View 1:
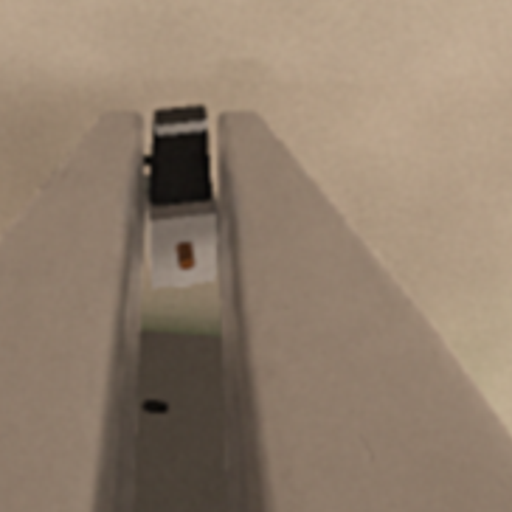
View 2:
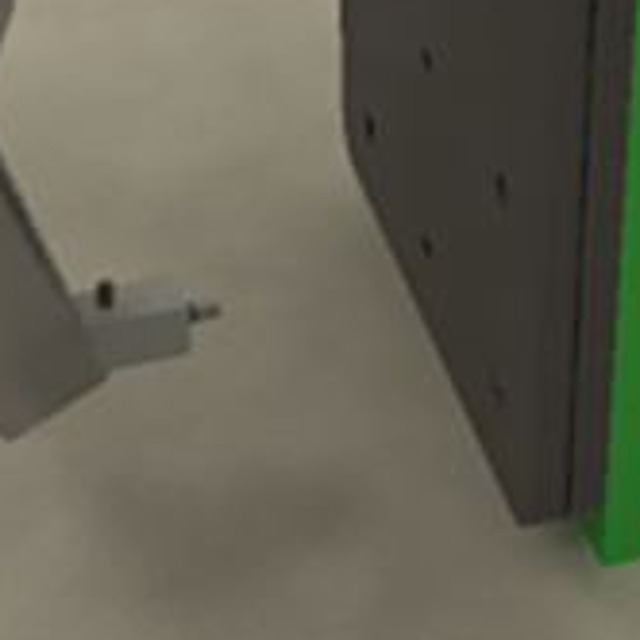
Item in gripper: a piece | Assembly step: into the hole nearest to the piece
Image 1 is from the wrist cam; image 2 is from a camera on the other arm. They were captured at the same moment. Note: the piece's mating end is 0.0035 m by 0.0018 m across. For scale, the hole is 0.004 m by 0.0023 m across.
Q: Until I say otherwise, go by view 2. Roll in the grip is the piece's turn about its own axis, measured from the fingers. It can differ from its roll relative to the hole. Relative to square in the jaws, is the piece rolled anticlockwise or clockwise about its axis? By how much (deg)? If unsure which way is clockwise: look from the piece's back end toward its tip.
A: Can't tell exactly from this view: somewhere between 2 degrees clockwise and 28 degrees anticlockwise. A closer look or another angle would help.
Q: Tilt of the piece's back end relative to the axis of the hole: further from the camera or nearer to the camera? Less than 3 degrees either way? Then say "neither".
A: nearer
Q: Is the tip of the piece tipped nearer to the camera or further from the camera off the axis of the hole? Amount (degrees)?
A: 10 degrees further
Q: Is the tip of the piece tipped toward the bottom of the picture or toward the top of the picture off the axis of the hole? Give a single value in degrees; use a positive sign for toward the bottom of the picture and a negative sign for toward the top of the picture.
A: -1
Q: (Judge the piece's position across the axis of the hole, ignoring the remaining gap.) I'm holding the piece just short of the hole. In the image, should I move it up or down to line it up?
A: up
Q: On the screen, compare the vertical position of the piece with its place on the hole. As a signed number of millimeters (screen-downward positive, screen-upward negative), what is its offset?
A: +2.3 mm
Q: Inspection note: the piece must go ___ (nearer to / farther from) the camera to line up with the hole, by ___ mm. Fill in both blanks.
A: Nearer to, 1.7 mm
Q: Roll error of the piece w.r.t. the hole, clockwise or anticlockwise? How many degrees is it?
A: Can't tell exactly from this view: somewhere between 1 degree clockwise and 29 degrees anticlockwise. A closer look or another angle would help.
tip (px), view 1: (180, 281)
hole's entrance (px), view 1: (155, 406)
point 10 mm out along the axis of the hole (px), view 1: (164, 370)
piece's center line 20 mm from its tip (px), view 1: (180, 194)
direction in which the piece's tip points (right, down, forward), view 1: [0.00, 0.58, 0.81]
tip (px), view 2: (216, 306)
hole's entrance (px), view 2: (427, 247)
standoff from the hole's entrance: 27.0 mm
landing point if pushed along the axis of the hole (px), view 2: (427, 266)
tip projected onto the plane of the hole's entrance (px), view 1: (153, 389)
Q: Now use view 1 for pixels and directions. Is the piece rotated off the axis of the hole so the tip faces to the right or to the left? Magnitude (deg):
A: 7 degrees right
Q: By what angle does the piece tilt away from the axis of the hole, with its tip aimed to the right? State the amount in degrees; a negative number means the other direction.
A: 7
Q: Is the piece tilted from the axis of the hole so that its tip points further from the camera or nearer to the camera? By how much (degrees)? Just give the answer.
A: 8 degrees further
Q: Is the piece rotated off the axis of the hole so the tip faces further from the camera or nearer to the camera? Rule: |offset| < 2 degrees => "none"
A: further
